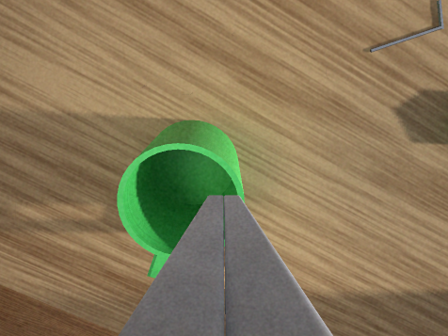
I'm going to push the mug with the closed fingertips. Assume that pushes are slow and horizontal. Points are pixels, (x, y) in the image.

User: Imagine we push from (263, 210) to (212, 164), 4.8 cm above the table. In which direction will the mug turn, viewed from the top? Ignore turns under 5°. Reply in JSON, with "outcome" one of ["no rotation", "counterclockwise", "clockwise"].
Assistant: {"outcome": "counterclockwise"}
